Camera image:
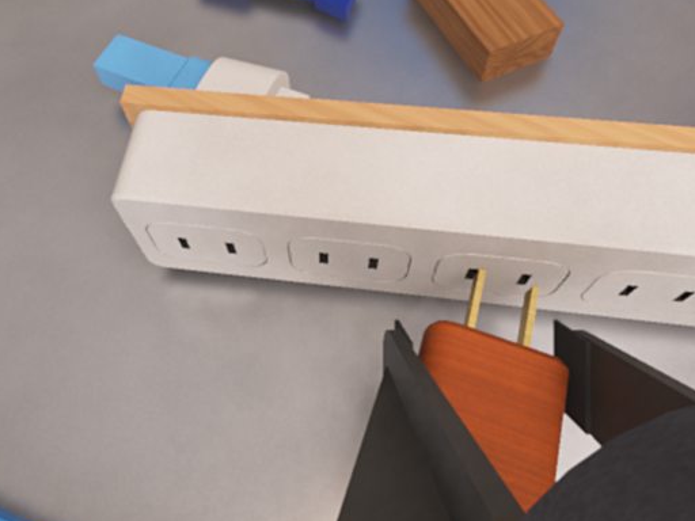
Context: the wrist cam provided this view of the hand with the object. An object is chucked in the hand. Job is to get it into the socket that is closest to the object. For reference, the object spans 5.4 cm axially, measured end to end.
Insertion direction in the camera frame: [0.14, -0.83, 0.53]
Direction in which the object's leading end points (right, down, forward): [0.34, -0.81, 0.49]
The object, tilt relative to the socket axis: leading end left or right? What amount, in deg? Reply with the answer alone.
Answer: Right, 12°
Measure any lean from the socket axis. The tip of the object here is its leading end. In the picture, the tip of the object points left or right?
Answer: right
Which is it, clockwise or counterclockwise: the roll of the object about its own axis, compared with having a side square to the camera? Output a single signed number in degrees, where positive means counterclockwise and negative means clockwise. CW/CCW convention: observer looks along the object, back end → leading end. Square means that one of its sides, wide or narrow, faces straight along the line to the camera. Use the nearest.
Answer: -12
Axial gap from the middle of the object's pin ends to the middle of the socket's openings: 1.6 mm
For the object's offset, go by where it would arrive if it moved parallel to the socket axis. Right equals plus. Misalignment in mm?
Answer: 1.9 mm
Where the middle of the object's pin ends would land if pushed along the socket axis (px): (505, 274)
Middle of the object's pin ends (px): (505, 280)
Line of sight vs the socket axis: 68°
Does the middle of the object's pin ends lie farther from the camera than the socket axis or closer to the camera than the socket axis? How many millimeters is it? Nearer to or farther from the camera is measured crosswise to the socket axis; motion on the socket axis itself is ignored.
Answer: Closer, 1.7 mm
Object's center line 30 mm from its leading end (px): (483, 404)
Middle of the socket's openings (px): (497, 276)
